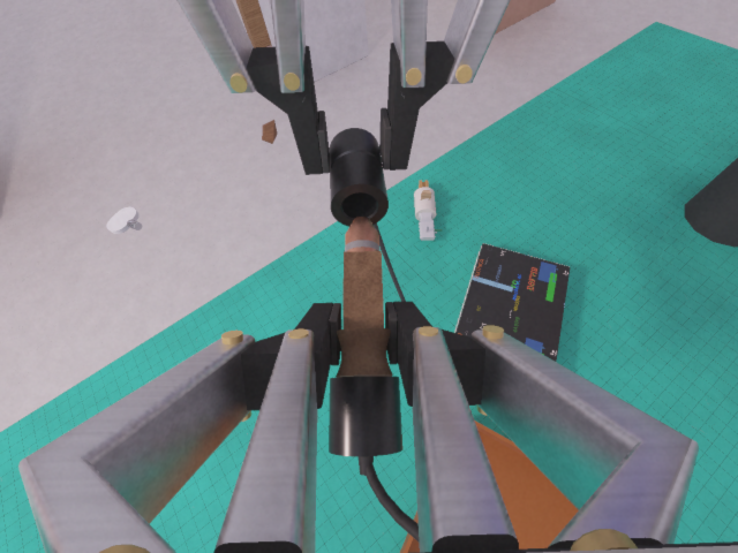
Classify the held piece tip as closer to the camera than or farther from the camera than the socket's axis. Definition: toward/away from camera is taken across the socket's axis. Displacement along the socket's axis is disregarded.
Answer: farther
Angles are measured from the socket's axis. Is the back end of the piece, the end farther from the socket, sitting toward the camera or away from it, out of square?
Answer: Away from it
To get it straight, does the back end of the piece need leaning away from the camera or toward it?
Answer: Toward the camera
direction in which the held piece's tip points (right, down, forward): [-0.02, -0.94, 0.34]
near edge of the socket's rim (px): [358, 194]
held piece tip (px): [361, 220]
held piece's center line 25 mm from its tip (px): [363, 286]
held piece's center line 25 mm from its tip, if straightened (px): [367, 277]
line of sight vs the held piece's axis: 60°
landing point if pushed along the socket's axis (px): [361, 214]
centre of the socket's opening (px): [359, 207]
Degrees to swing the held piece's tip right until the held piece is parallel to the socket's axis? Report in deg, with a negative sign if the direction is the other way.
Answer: -4
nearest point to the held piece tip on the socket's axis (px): [360, 214]
